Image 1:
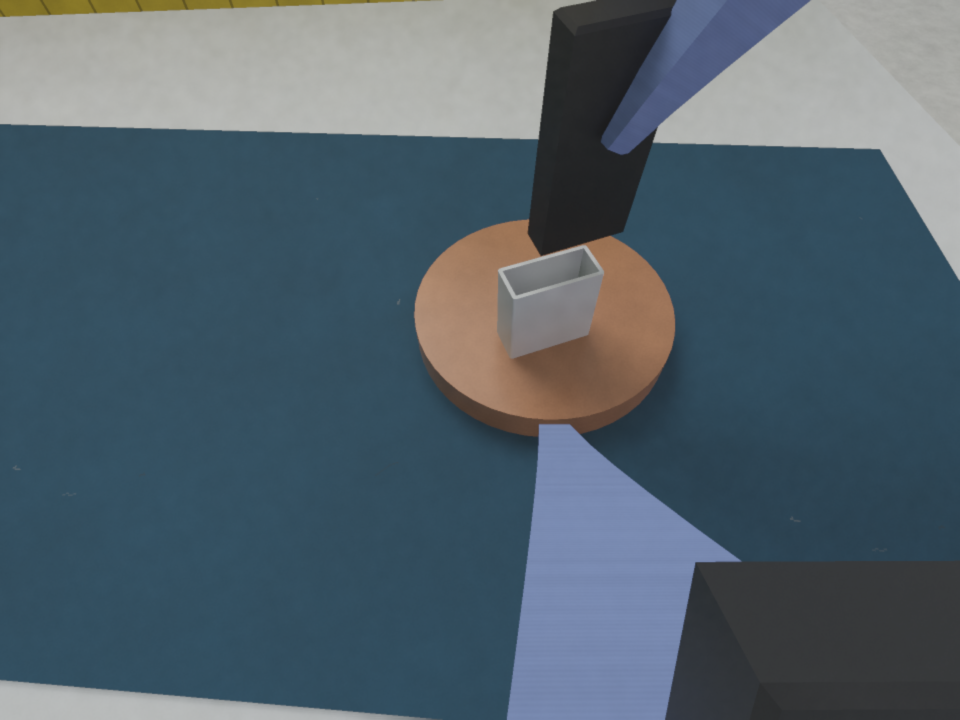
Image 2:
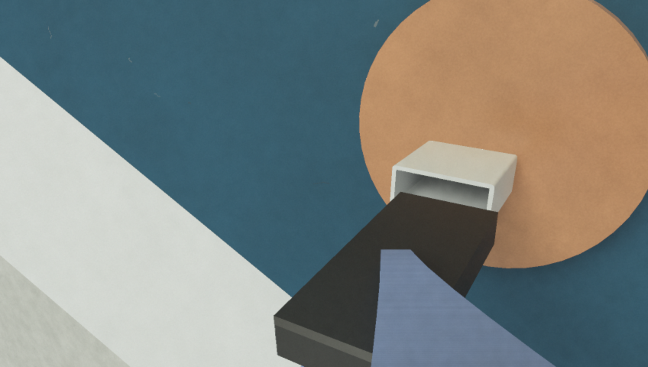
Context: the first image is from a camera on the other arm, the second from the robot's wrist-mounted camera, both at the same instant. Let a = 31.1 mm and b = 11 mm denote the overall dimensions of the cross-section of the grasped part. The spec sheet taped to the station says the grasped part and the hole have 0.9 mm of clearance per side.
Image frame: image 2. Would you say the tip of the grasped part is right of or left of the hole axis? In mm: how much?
right, 7.6 mm
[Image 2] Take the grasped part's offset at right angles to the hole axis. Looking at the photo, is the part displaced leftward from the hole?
No
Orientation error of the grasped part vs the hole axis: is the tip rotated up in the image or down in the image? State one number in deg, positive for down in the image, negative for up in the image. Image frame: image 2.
-4
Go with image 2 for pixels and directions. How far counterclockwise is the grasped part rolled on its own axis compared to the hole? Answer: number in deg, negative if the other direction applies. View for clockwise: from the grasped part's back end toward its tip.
+1
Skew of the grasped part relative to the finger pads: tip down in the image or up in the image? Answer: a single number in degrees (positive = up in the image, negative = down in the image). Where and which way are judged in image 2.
+4
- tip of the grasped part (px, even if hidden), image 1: (574, 235)
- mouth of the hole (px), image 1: (551, 271)
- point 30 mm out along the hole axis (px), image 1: (560, 204)
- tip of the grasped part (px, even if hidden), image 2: (447, 215)
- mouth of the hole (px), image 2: (438, 195)
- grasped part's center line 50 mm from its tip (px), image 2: (379, 303)
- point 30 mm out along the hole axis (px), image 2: (406, 229)
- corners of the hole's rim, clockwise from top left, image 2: (396, 169), (489, 188), (484, 224), (393, 202)
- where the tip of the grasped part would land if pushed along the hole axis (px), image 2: (460, 200)
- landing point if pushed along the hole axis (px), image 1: (569, 265)
